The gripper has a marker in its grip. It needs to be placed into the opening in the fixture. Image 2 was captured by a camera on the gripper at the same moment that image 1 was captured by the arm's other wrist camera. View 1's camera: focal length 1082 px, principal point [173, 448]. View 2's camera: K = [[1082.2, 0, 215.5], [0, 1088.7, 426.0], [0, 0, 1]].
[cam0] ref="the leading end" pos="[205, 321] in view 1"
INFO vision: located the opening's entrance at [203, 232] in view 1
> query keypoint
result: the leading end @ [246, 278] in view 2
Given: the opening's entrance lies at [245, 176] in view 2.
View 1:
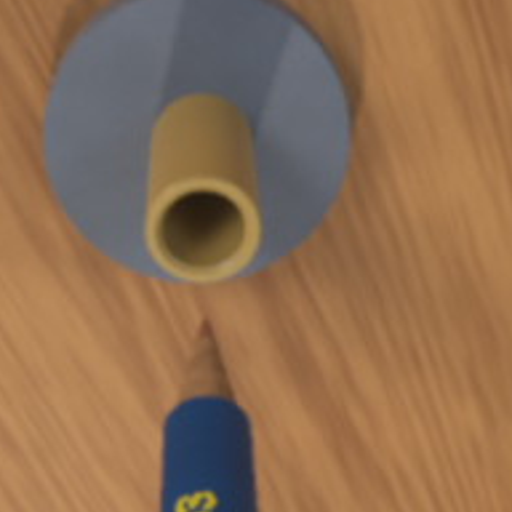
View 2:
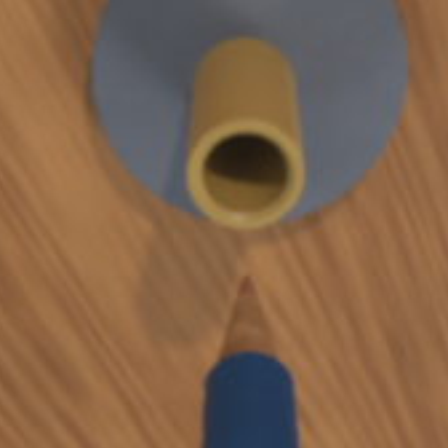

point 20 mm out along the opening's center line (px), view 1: [204, 283]
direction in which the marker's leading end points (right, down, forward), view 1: [0.01, -0.62, 0.79]
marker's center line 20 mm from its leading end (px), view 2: [248, 346]
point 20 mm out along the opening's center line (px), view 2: [246, 227]
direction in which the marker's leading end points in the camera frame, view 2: [0.01, -0.62, 0.78]
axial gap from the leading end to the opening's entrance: 35.2 mm
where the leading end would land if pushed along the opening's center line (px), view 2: [245, 183]
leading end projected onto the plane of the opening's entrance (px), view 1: [203, 226]
